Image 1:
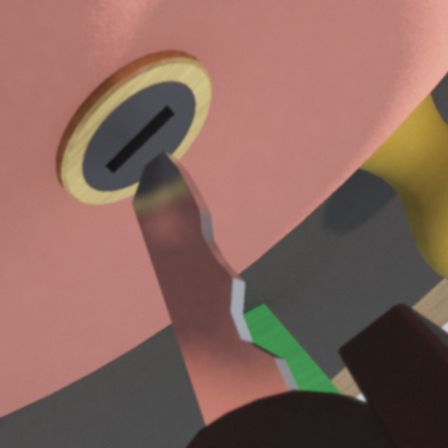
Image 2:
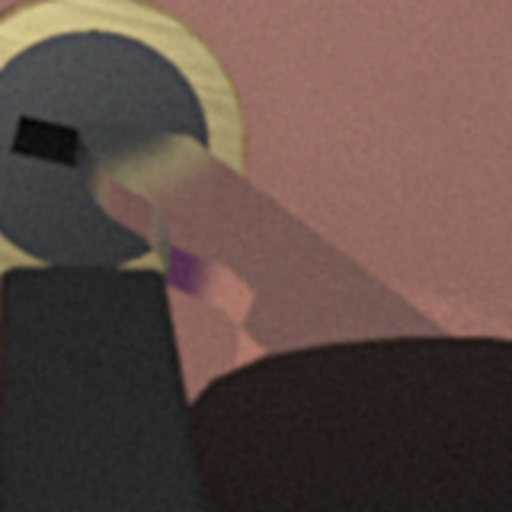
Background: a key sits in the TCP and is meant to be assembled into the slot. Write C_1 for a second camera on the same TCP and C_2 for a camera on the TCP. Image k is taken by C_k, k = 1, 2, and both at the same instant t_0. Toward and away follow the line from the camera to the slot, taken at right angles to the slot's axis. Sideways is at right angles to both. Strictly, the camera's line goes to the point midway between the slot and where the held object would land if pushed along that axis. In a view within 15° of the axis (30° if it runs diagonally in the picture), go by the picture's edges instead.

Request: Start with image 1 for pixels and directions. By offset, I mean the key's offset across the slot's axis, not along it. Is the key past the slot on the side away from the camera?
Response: Yes

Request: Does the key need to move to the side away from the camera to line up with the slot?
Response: No

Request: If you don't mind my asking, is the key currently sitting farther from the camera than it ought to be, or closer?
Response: farther

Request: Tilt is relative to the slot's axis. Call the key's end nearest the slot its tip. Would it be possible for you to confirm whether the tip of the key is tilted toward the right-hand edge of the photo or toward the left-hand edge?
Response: It is tilted toward the right-hand edge.

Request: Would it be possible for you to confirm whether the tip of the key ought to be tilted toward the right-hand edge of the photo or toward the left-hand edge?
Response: It ought to be tilted toward the left-hand edge.

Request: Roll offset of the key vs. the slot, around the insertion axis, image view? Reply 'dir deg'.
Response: ccw 13.1

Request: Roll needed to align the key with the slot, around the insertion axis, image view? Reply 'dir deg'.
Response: cw 13.1
